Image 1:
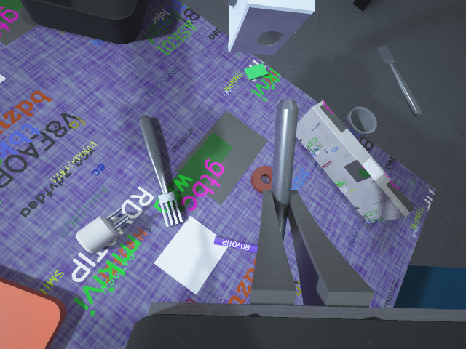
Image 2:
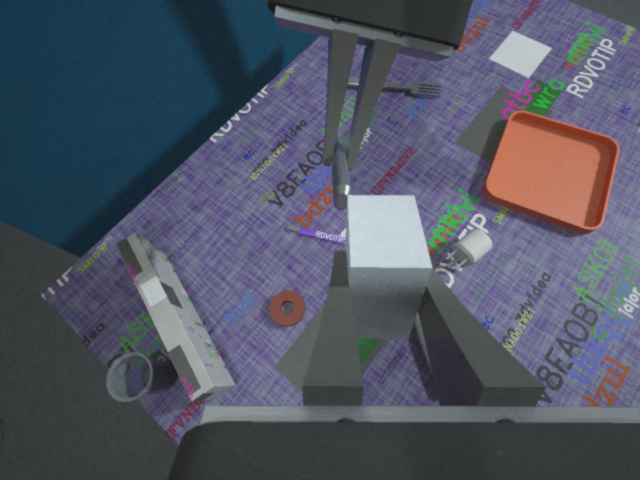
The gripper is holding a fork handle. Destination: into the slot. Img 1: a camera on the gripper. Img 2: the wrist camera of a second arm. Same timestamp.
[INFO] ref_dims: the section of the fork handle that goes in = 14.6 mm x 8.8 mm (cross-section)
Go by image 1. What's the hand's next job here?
Swing the fork handle's back end 2° right and 12° to the near side, pivoting on its leading end. Turn it 2° clockwise, as seen from its back end. Shift the fork handle 9.5 mm left and 4.2 mm to the near side. Then guide it straight in.

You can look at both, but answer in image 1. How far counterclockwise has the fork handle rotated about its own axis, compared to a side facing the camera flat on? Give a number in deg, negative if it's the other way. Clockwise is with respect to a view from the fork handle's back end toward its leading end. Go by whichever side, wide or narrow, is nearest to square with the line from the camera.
-19

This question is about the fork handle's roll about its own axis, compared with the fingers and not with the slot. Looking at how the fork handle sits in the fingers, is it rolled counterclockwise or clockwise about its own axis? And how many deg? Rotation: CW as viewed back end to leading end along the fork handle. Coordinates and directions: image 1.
Clockwise, 9°
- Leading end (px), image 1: [287, 99]
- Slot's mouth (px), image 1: [269, 39]
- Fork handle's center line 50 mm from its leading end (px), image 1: [280, 194]
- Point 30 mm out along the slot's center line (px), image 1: [267, 104]
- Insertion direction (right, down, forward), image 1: [0.01, -1.00, -0.10]
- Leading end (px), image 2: [342, 201]
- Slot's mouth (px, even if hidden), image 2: [366, 239]
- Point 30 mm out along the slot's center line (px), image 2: [363, 196]
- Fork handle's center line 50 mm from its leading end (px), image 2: [338, 162]
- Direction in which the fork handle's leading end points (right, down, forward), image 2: [0.00, 0.56, -0.83]
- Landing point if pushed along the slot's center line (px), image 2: [343, 240]
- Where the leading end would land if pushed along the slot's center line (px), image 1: [289, 41]

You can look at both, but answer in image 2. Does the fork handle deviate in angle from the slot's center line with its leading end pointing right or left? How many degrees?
Right, 3°

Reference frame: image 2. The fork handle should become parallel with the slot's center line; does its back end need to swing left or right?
Right
